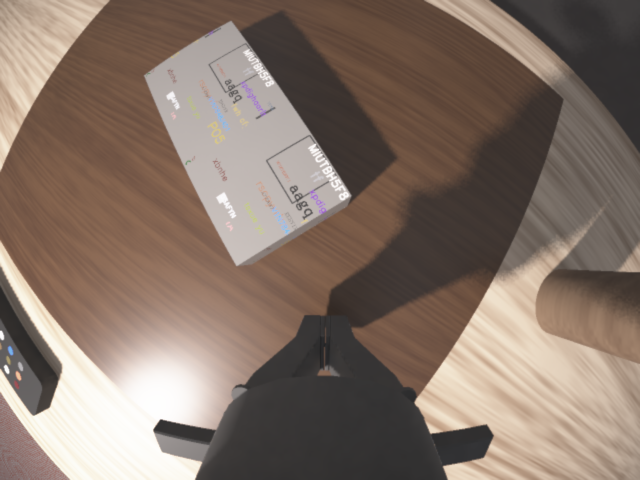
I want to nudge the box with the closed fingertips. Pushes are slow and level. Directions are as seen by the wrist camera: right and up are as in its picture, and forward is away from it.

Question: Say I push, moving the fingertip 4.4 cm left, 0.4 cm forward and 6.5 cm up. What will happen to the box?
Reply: It slides, and turns clockwise by about 15° (seen from above).

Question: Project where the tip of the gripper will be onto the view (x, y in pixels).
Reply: [232, 192]

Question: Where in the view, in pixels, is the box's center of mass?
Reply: [236, 132]

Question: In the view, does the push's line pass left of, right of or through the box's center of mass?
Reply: Left of it
